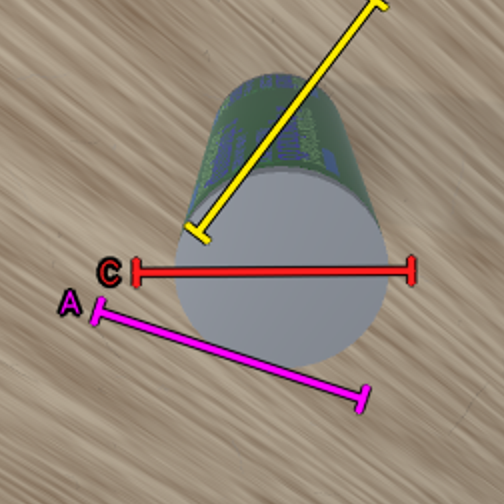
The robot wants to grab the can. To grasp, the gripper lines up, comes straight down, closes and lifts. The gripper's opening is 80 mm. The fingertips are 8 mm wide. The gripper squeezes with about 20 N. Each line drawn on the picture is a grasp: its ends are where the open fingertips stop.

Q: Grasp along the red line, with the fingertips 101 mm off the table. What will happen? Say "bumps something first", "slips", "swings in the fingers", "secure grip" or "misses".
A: secure grip
